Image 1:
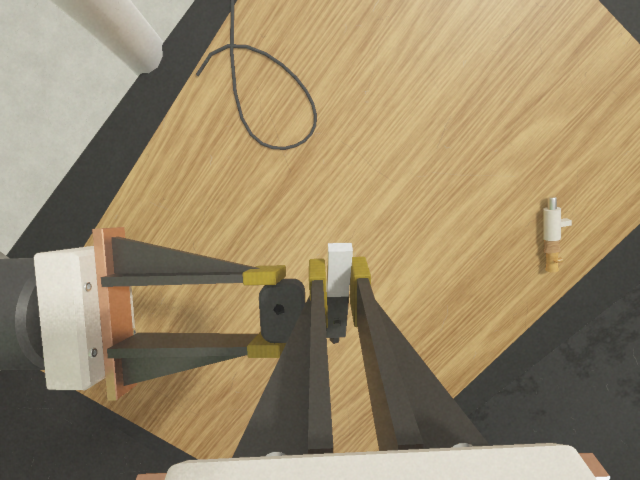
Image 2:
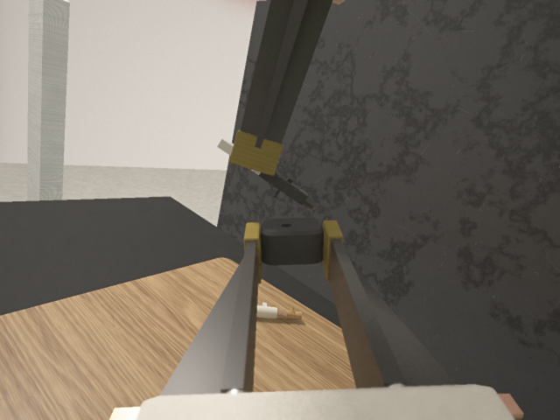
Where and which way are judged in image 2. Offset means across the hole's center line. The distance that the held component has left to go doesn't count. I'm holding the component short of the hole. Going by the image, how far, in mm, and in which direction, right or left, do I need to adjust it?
13.8 mm, left
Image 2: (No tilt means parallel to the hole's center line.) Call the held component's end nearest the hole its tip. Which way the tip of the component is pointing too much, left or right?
It points too much to the right.
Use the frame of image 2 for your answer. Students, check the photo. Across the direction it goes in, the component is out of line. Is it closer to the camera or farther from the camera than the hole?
Farther
